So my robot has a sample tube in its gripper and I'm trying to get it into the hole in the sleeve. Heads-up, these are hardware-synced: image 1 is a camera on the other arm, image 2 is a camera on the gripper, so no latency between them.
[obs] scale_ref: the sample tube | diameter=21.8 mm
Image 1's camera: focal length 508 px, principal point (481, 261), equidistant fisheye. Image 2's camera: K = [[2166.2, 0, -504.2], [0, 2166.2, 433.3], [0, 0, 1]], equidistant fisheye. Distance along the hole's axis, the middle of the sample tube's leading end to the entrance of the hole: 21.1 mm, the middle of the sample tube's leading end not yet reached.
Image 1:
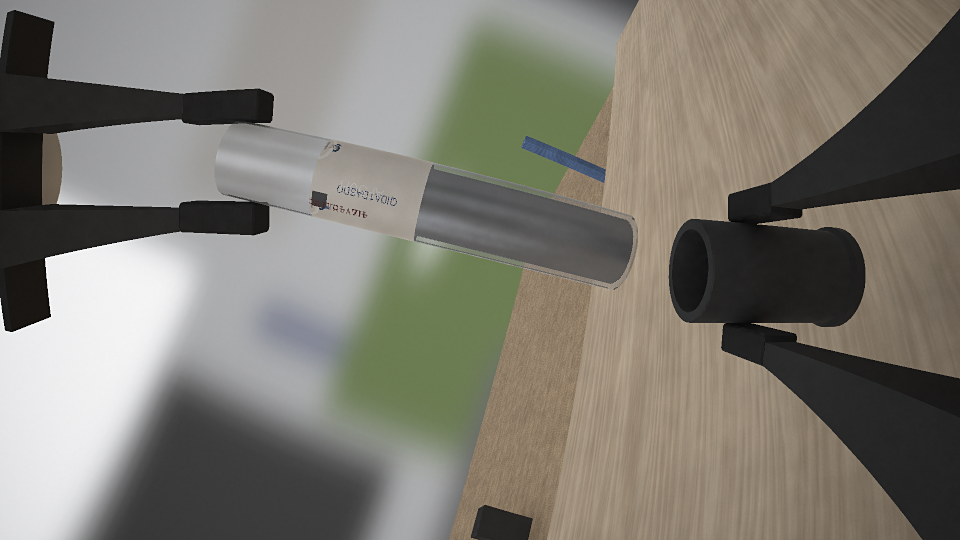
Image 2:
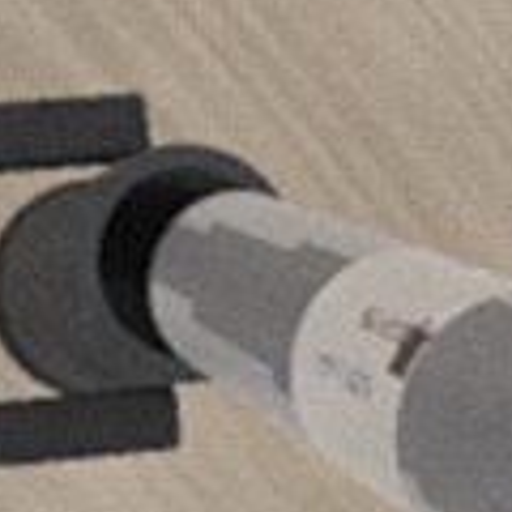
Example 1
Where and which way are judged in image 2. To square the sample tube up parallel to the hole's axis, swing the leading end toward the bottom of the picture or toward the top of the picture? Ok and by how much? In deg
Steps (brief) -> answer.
Leading end at (237, 283)
50 mm back along its center line: (376, 353)
If it were straight, that would be at (380, 251)
The difference has a component of 98.6 px toward the bottom of the picture
At about 10.52 px/mm, that's 98.6 / 10.52 = 9.4 mm
Its back end leans asin(9.4 / 50) = 11° that way, so its leading end points toward the top of the picture
=> Down, 11°
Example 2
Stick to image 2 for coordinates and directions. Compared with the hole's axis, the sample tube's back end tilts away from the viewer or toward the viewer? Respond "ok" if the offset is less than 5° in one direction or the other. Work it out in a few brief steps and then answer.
Leading end at (237, 283)
50 mm back along its center line: (376, 353)
If it were straight, that would be at (380, 251)
The difference has a component of 25.4 px toward the viewer
At about 9.61 px/mm, that's 25.4 / 9.61 = 2.6 mm
Its back end leans asin(2.6 / 50) = 3° that way, so its leading end points away from the viewer
=> ok
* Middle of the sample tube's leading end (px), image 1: (623, 253)
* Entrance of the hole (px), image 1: (688, 270)
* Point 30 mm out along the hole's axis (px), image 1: (592, 266)
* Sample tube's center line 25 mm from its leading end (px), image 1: (539, 231)
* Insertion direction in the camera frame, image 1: [1.00, 0.05, 0.05]
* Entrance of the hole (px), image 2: (189, 262)
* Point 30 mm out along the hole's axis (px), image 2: (256, 243)
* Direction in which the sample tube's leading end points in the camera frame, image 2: [0.06, -0.20, 0.98]
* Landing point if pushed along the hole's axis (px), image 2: (191, 294)
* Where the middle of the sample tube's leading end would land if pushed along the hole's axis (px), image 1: (689, 256)
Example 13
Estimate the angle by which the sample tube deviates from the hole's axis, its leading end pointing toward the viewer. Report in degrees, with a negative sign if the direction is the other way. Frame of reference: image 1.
-1
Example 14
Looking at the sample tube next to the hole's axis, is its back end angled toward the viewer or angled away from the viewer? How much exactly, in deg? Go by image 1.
Toward, 1°
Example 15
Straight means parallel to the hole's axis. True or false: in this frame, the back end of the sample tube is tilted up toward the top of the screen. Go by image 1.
True
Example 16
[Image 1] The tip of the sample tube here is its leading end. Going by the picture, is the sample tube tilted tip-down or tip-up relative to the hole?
tip-down
